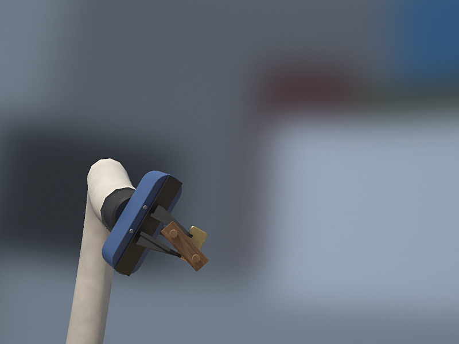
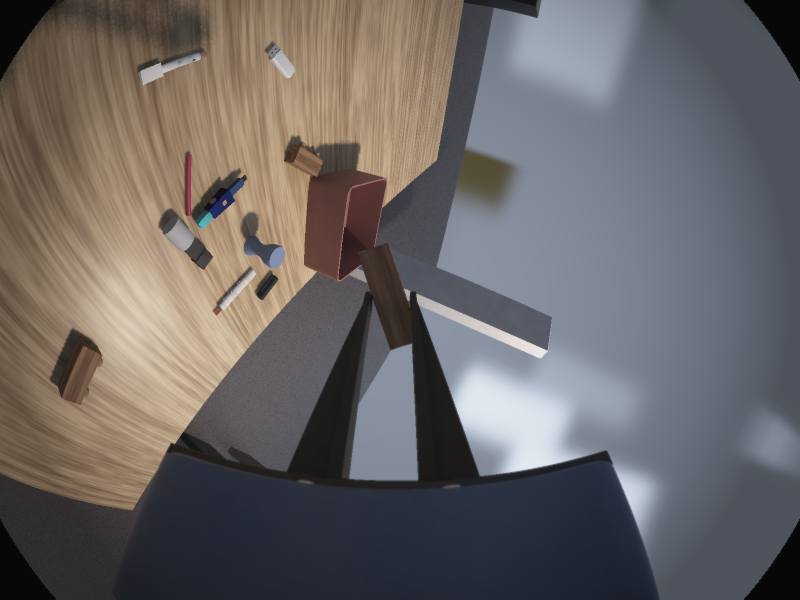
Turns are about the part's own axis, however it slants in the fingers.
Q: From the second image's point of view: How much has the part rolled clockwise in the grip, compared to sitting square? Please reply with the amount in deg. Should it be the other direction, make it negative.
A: -18
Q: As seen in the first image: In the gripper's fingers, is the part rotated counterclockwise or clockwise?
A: clockwise
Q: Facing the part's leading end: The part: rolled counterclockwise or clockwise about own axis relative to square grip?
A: clockwise
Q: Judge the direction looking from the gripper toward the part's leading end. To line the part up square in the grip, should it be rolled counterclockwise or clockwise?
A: clockwise
